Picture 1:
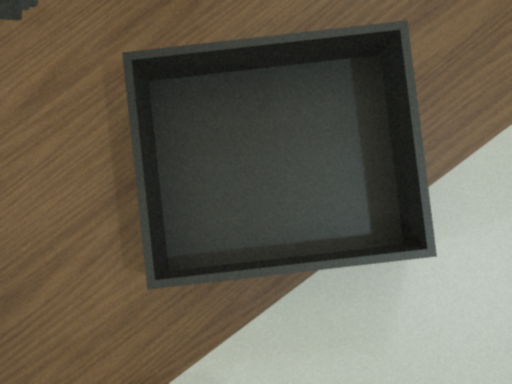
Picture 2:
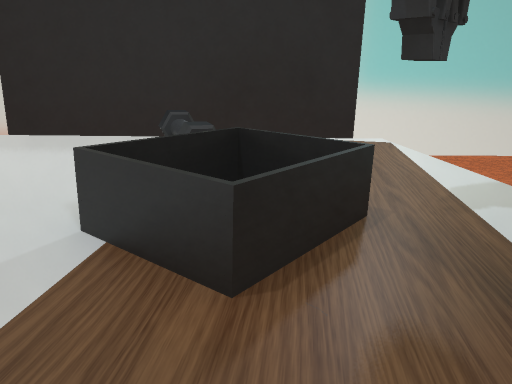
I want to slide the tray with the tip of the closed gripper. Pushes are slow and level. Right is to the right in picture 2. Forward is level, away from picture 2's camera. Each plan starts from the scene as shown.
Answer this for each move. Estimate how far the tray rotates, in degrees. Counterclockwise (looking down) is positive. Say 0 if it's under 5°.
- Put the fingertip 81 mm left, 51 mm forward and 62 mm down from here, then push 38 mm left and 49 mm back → 10
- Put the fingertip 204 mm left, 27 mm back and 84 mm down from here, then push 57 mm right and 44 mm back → 25
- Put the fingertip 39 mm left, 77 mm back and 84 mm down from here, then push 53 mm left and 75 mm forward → 28
